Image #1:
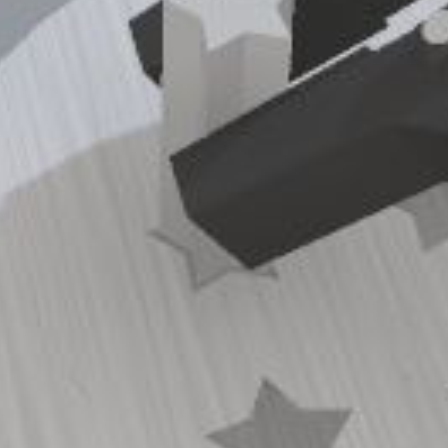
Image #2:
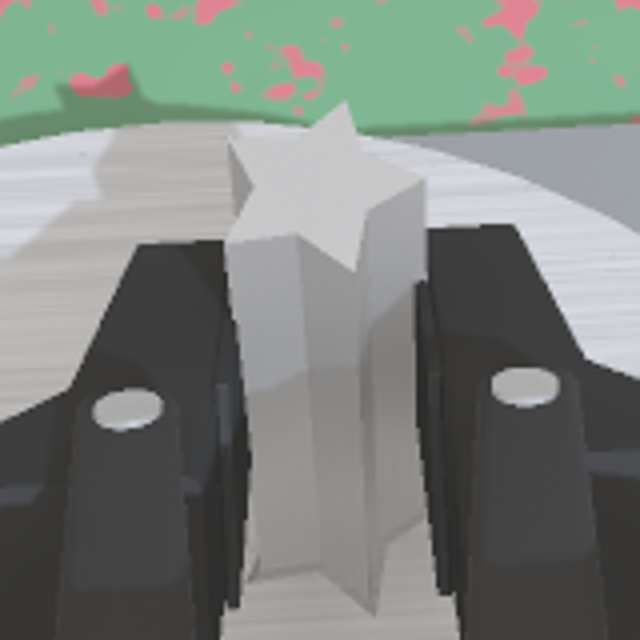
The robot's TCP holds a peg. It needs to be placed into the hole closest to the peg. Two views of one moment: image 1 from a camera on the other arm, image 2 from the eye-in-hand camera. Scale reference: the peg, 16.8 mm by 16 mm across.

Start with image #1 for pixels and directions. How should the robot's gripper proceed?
It's lined up and straight, so push it straight in.
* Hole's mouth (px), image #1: [220, 238]
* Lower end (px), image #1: [221, 237]
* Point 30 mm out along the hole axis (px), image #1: [228, 100]
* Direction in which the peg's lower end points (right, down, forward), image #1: [0.04, 0.67, 0.74]
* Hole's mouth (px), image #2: [335, 512]
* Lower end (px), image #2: [335, 511]
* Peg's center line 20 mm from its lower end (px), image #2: [328, 389]
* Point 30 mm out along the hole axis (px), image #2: [324, 320]
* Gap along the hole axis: 0.2 mm
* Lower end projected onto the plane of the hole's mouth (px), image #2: [335, 512]
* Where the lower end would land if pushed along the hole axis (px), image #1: [220, 238]

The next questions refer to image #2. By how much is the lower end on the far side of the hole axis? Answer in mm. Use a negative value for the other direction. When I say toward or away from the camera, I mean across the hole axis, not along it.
0.0
